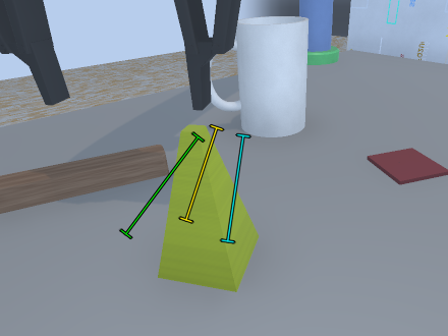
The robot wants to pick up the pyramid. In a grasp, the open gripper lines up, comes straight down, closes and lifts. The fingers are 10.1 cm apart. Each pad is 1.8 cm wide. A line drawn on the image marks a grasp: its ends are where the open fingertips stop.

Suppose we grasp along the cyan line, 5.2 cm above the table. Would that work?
No.
